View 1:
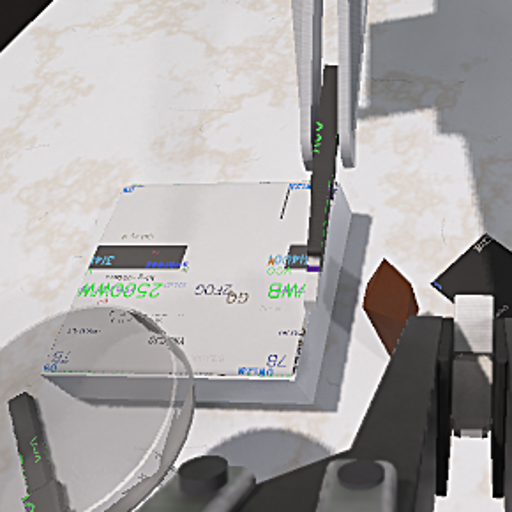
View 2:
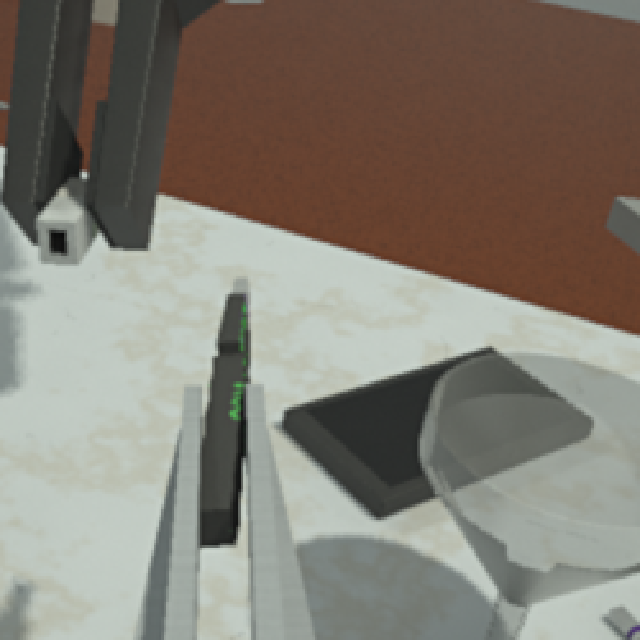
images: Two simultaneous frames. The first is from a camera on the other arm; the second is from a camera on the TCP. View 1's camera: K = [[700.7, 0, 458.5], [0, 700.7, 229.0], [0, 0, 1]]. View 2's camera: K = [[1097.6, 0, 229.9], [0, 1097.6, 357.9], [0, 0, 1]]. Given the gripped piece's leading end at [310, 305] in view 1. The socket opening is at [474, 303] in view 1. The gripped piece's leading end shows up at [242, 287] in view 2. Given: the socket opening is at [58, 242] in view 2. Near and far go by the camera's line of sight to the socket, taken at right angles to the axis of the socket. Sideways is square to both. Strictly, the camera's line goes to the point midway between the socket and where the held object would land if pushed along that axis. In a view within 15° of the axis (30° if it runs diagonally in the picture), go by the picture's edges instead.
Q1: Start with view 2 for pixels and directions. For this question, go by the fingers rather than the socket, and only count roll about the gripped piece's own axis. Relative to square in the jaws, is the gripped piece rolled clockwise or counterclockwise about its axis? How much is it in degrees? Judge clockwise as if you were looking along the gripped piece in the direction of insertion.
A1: Can't tell exactly from this view: somewhere between 6.0° clockwise and 25.0° counterclockwise. A closer look or another angle would help.
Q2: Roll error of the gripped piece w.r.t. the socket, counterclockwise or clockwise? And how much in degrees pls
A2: Can't tell exactly from this view: probably between 9.0° clockwise and 21.0° counterclockwise. A closer look or another angle would help.
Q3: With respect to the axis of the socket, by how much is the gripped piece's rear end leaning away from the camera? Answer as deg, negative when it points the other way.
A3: +1.5
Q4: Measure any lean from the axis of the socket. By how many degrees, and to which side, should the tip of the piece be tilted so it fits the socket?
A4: 4.4° to the right
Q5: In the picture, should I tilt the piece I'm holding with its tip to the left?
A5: No
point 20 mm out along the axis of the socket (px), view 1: [476, 212]
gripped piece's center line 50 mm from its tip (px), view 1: [329, 116]
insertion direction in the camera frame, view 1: [-0.03, 0.86, -0.51]
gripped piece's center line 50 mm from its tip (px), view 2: [222, 460]
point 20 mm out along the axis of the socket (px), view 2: [24, 289]
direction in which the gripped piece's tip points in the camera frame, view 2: [0.06, -0.51, 0.86]
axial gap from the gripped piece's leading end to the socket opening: 1.4 mm
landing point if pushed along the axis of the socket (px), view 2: [243, 284]
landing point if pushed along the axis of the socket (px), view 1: [309, 312]
